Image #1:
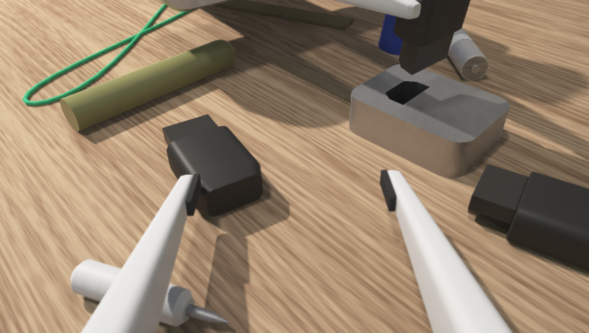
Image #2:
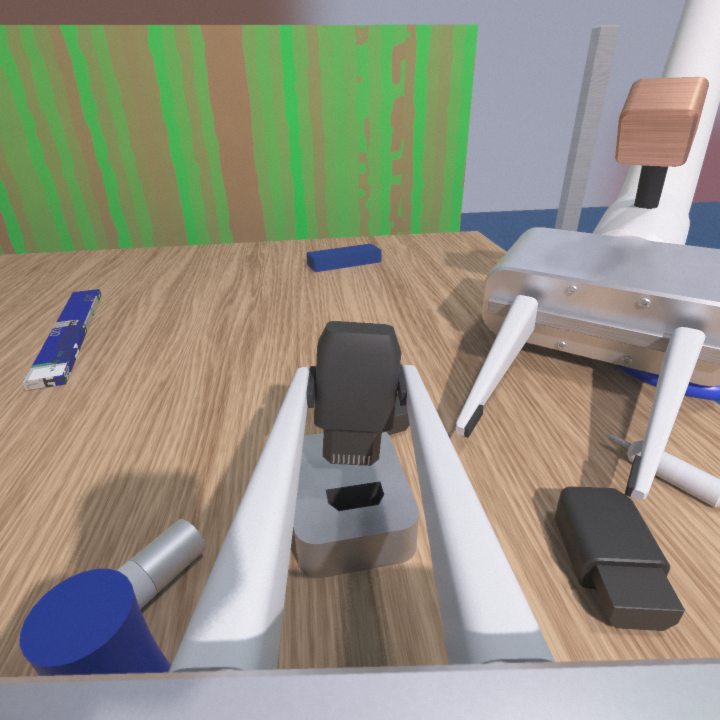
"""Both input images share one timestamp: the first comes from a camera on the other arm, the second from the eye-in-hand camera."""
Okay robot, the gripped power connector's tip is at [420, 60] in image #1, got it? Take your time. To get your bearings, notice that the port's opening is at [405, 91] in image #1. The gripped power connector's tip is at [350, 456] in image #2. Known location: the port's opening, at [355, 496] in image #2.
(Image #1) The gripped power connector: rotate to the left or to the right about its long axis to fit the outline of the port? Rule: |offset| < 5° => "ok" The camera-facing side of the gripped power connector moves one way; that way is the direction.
right
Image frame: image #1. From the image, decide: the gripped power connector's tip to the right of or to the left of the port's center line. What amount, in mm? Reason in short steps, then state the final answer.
Bottom at [420, 60], port at [405, 91]
Gap along the axis ≈ 15.4 mm
Pushed straight in, it lands at [414, 93]
Its miss has a component of 9.1 px to the right
Scale that way ≈ 2.39 px/mm
Offset = 9.1 / 2.39 = 3.8 mm
Final answer: right, 3.8 mm
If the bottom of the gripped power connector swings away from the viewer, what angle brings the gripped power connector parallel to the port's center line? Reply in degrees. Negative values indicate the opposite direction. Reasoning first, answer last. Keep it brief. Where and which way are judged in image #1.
If it were straight, the gripped power connector would be seen about 65° from end-on
It's seen about 55° from end-on
Its back end leans 65 - 55 = 10° toward the viewer, so its bottom points away from the viewer
Final answer: -10
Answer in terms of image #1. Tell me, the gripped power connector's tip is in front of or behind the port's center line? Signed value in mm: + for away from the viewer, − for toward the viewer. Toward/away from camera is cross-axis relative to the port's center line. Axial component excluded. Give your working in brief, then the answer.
Image #1: bottom at [420, 60], port at [405, 91]
Image #2: bottom at [350, 456], port at [355, 496]
Let g be the gap along the axis, d the offset away from image #1's camera, and s the offset to the right in image #1
s ≈ 3.8 mm
In image #1 it looks 12.9 mm out along the axis: 0.88 g + 0.48 d = 12.9
In image #2 it looks 13.4 mm out along the axis: 0.7 g - 0.45 d + 0.56 s = 13.4
Solving: g = 15.3 mm, d = -1.2 mm
Final answer: -1.2
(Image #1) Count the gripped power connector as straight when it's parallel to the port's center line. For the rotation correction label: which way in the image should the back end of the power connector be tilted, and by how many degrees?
Left, 4°
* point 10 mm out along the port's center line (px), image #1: [408, 70]
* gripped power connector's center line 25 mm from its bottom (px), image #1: [434, 4]
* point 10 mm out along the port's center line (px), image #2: [355, 475]
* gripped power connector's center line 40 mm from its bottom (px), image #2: [358, 349]
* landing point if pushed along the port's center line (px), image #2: [351, 489]
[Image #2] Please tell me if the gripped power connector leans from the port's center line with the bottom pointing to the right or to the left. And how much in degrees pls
left, 5°
